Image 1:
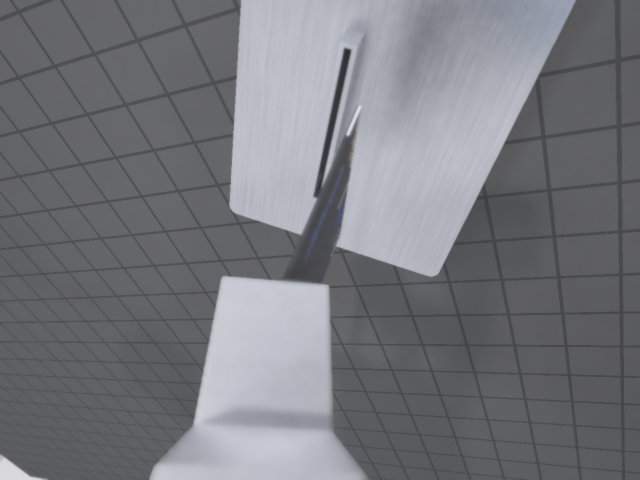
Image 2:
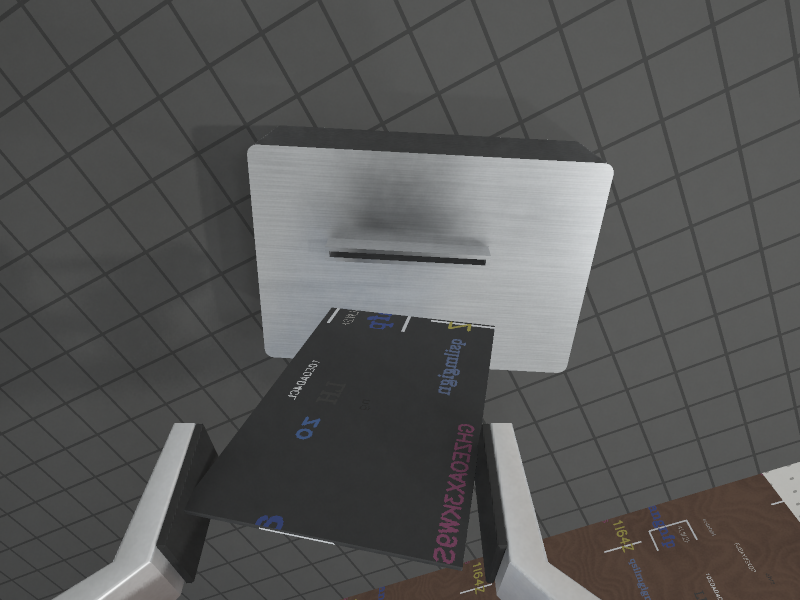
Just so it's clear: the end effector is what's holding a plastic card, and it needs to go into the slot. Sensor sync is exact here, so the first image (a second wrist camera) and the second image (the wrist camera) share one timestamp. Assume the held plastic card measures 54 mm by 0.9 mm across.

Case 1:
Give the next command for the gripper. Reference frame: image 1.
Tilt the plastic card's rear end 11° toward the camera, pivoting on its tip. Twist it 3° clockwise, as seen from its rear end. Move the plastic card 10.5 mm left and 3.7 mm away from the camera. Then push it straight in.
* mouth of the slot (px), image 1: [330, 132]
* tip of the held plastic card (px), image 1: [347, 179]
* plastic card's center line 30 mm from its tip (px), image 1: [312, 266]
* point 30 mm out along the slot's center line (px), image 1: [301, 189]
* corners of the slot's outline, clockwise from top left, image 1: [343, 48], [351, 50], [319, 198], [313, 196]
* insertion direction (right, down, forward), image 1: [0.27, -0.66, 0.70]
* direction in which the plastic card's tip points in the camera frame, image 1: [0.32, -0.78, 0.54]
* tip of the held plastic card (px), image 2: [410, 317]
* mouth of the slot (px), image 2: [407, 258]
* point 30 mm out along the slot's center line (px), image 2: [406, 298]
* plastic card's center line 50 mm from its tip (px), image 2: [368, 413]
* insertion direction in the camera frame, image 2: [0.03, -0.47, 0.88]
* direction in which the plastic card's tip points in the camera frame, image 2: [0.22, -0.43, 0.87]
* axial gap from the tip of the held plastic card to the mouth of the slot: 22.4 mm
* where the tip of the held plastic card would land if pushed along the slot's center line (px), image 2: [411, 286]
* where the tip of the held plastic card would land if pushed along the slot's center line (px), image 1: [365, 137]
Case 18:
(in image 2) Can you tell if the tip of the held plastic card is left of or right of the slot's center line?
right
